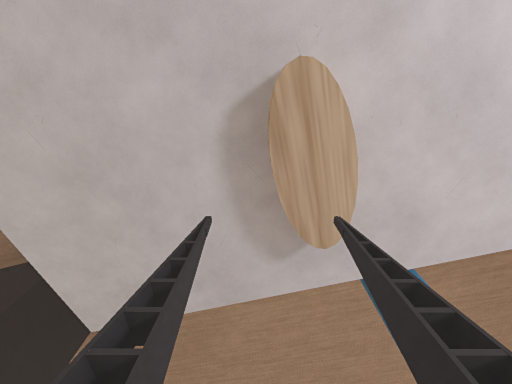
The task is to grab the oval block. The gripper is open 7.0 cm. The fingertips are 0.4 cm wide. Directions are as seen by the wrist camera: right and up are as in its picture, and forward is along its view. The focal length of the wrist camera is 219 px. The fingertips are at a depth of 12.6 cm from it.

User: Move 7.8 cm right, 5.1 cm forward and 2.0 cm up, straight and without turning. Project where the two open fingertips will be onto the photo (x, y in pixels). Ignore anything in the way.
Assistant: (321, 186) and (407, 186)

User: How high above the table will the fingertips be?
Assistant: 3.4 cm

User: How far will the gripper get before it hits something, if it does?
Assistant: All the way
